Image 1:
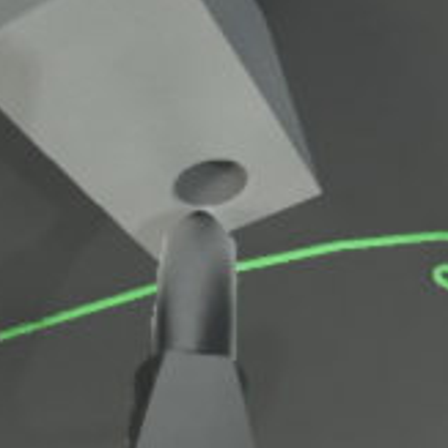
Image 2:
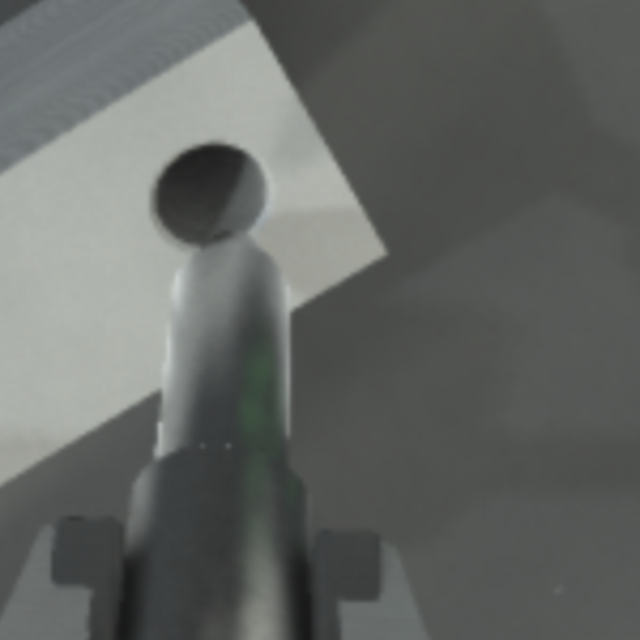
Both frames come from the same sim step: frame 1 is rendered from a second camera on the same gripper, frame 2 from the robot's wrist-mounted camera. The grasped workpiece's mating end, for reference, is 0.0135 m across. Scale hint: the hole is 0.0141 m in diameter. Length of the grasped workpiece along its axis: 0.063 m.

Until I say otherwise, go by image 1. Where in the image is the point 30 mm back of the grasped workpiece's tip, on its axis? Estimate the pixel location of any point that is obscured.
[193, 340]
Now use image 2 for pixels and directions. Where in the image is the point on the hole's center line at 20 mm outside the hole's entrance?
[245, 273]
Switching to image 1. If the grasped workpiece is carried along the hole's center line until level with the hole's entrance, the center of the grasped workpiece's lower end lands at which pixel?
[194, 192]
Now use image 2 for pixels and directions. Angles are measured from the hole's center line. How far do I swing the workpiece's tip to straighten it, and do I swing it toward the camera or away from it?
7.0°, away from the camera
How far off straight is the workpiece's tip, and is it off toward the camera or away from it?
7.0°, toward the camera
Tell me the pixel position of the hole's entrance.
[212, 198]
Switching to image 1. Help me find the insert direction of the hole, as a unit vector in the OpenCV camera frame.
[-0.21, -0.84, 0.51]
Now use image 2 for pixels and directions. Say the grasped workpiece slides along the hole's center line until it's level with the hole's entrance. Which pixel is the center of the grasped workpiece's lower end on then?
[222, 222]
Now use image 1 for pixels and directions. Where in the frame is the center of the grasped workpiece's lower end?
[200, 222]
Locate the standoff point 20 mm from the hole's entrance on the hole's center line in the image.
[231, 273]
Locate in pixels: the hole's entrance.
[211, 187]
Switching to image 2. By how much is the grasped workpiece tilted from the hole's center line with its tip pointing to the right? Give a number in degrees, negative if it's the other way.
+16.8
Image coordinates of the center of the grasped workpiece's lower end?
[233, 248]
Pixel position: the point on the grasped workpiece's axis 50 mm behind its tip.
[216, 590]
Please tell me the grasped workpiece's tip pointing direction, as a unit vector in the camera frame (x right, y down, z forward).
[-0.02, -0.70, 0.72]
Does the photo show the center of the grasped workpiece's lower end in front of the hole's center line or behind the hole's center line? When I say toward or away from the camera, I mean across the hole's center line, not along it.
behind
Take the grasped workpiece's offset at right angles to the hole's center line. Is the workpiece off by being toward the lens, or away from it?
Away from the lens, 3.6 mm.
